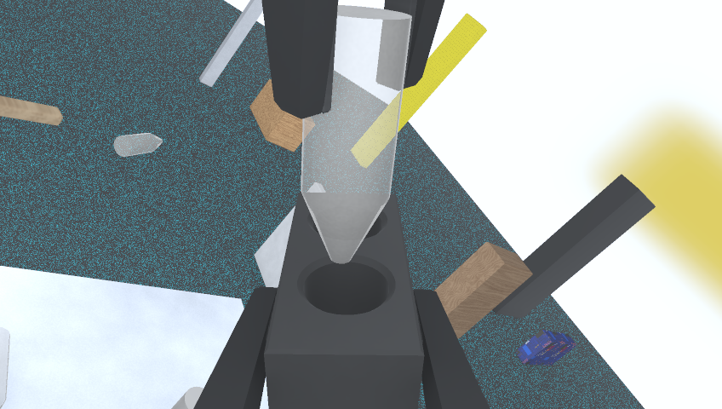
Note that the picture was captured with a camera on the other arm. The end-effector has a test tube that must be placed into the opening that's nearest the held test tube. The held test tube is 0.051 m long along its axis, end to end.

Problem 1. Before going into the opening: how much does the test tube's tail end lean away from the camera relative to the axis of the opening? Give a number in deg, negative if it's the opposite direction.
1
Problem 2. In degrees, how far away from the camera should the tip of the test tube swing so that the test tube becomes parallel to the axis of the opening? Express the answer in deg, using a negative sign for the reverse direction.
1
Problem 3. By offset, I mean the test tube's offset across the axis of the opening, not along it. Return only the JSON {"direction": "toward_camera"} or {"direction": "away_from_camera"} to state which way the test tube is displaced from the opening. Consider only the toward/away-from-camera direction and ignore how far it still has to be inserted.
{"direction": "away_from_camera"}
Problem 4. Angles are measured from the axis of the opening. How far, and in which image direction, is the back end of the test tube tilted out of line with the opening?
3° to the right
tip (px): x=340, y=257
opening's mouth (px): x=346, y=281
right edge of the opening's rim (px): x=389, y=282
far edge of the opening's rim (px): x=346, y=257
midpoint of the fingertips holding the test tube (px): x=355, y=96
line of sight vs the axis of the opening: 53°
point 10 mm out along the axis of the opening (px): x=347, y=243
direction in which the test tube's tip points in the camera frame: [-0.08, 0.89, 0.46]
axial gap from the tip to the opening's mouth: 5.3 mm
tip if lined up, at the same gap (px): x=346, y=261
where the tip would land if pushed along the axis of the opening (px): x=340, y=277
